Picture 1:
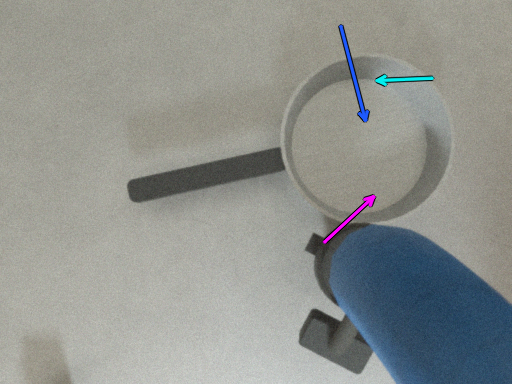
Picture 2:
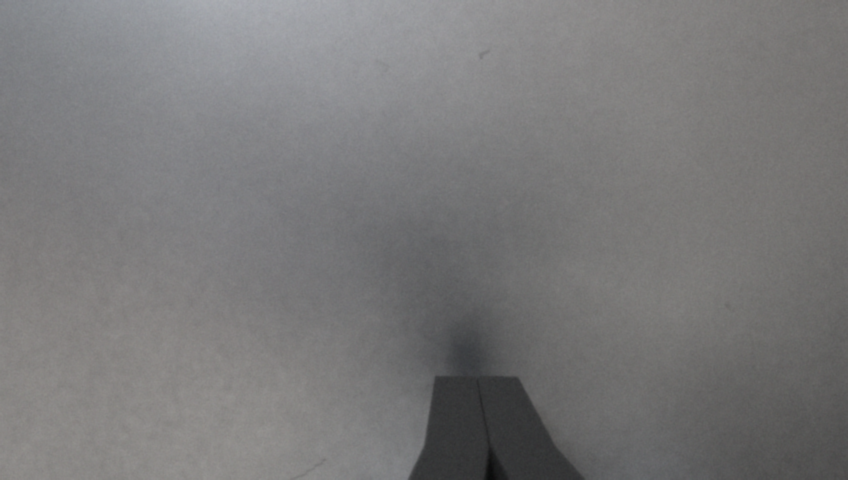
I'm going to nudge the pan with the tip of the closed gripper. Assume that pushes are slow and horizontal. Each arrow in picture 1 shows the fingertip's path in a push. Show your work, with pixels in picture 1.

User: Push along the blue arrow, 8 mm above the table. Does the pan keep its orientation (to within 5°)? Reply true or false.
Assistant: Center of mass: [351, 145]
Path: [340, 26] to [365, 120]
Looking along the push, its line passes 21 mm left of the center of mass.
Pushing on the left turns it clockwise.
Answer: false
